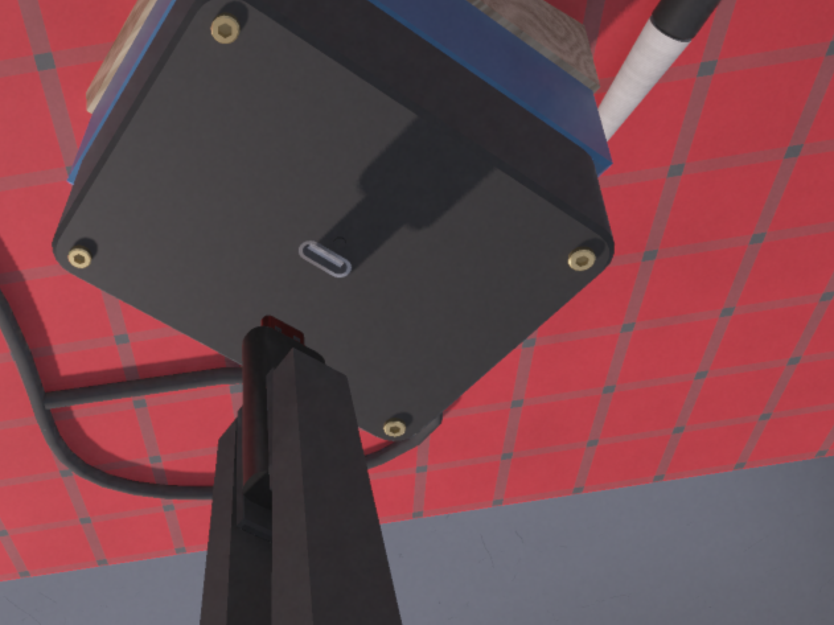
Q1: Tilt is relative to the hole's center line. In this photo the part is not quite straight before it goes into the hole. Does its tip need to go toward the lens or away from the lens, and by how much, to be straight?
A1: Toward the lens, 5°
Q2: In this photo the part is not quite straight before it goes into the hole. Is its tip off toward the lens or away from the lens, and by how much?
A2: Away from the lens, 5°
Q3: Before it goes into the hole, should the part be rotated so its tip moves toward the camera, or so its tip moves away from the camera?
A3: It should be rotated so its tip moves toward the camera.
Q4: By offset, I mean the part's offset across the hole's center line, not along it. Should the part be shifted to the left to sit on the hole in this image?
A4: No
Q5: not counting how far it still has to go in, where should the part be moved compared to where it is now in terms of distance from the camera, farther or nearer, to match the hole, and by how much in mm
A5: nearer, 10.3 mm
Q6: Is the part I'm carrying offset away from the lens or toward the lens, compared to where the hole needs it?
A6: It's offset away from the lens.
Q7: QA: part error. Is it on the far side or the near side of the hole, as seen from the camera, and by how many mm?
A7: Far side, 10.3 mm
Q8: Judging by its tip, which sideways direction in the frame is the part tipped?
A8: Left
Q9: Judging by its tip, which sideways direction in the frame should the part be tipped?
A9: Right
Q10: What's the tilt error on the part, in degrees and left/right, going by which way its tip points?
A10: 5° left
